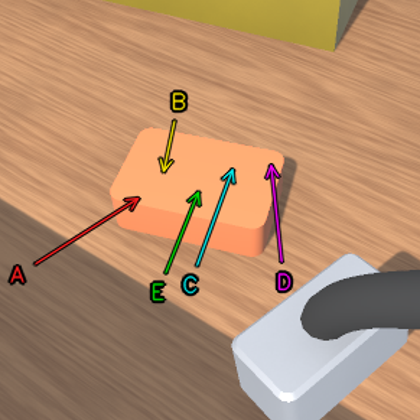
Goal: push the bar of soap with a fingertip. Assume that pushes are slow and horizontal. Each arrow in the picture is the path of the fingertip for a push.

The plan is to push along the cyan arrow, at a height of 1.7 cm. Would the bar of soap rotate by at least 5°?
Yes
